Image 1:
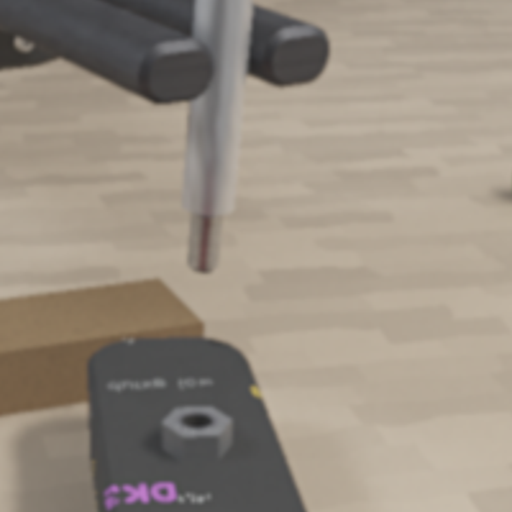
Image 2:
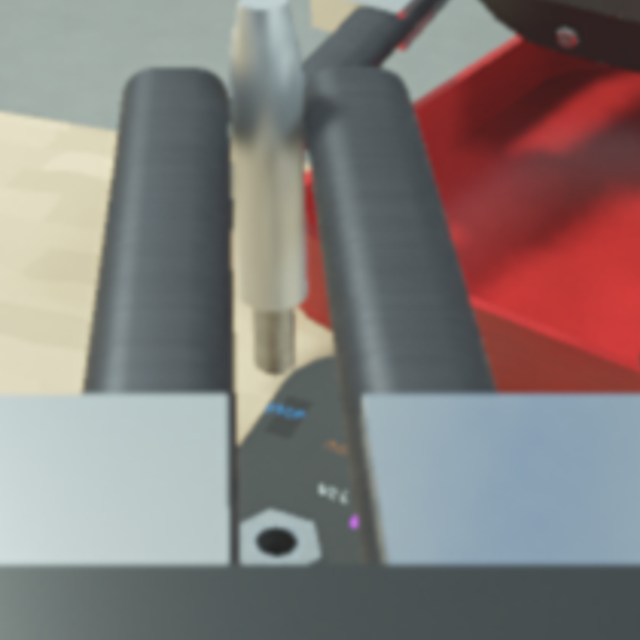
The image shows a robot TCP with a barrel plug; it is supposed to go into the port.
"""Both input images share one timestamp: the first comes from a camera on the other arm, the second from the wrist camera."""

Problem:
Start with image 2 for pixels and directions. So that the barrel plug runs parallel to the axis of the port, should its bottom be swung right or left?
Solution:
Left
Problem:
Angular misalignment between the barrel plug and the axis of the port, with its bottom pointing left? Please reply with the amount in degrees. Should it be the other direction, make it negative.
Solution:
-2
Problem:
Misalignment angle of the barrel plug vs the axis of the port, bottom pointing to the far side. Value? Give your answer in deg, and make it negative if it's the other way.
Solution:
-2
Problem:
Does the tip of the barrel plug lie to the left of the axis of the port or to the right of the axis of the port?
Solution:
Left
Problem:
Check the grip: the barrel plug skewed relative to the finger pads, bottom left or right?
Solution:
Right
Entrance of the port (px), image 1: (197, 421)
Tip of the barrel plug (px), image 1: (202, 269)
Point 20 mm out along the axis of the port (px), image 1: (198, 319)
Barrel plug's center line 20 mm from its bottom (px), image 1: (211, 152)
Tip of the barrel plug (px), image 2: (274, 367)
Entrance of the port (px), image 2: (276, 541)
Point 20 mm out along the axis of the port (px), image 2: (278, 422)
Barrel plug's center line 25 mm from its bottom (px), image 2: (269, 192)
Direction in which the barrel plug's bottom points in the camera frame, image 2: [0.04, 0.94, 0.35]
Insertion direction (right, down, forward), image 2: [0.00, 0.92, 0.39]
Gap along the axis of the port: 29 mm
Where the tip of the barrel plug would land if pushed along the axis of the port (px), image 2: (271, 543)
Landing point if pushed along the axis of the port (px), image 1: (199, 419)
